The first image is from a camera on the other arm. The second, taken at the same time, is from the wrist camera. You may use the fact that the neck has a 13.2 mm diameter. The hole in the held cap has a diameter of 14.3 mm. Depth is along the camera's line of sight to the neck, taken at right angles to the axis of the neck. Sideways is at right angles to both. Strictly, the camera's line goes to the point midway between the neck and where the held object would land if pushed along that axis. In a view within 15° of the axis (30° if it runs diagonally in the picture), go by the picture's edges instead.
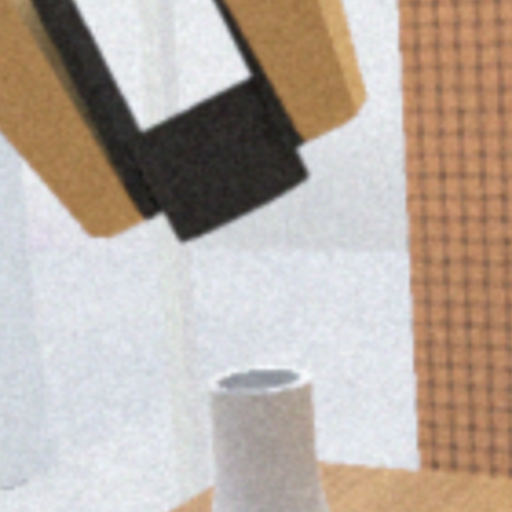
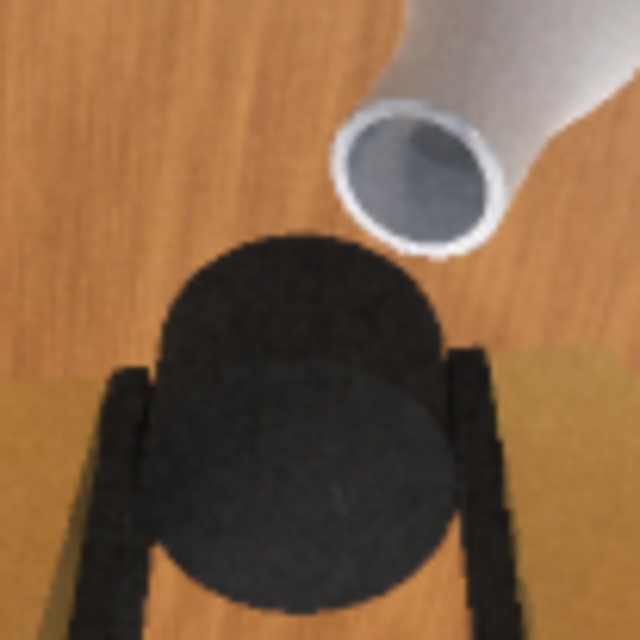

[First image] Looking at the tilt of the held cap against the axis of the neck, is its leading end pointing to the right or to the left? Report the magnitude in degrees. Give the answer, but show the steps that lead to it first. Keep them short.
Leading end at [245, 209]
10 mm back along its center line: [207, 136]
If it were straight, that would be at [239, 127]
The difference has a component of 32.3 px to the left
At about 8.33 px/mm, that's 32.3 / 8.33 = 3.9 mm
Its rear end leans asin(3.9 / 10) = 23° that way, so its leading end points to the right
Answer: right, 23 degrees
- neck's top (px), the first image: [259, 379]
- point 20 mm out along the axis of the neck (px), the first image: [247, 220]
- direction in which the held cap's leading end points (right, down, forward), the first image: [0.43, 0.84, 0.34]
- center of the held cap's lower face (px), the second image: [302, 355]
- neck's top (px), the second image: [416, 181]
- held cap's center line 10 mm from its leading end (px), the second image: [301, 448]
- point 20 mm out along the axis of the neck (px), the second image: [310, 347]
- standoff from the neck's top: 21.4 mm
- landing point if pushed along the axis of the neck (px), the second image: [416, 176]
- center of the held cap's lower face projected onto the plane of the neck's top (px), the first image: [257, 379]
